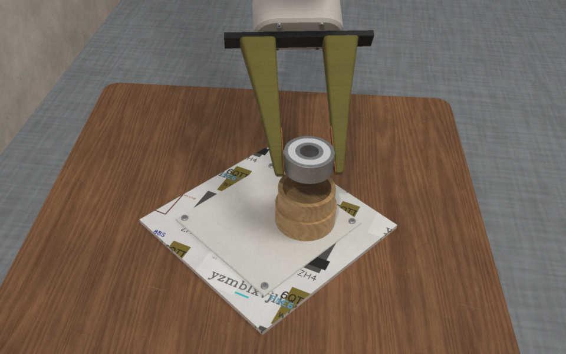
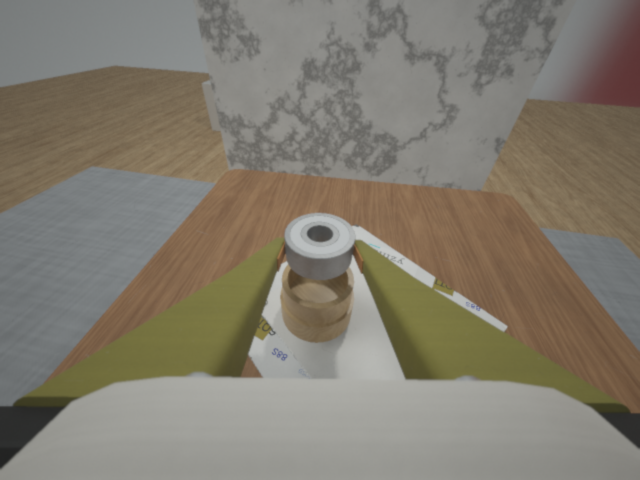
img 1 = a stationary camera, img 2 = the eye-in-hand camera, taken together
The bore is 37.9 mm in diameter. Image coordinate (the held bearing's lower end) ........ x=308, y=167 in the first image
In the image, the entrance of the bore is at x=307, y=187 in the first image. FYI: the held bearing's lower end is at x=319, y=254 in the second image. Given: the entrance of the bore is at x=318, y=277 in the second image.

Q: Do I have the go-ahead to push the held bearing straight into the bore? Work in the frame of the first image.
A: Yes. It's lined up and straight, so guide it straight in.
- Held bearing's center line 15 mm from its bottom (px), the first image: x=309, y=151
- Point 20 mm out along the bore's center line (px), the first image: x=308, y=167
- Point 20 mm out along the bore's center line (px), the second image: x=319, y=254
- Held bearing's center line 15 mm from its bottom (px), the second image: x=320, y=234
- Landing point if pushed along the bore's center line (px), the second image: x=318, y=277
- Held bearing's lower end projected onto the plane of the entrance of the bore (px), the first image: x=307, y=187
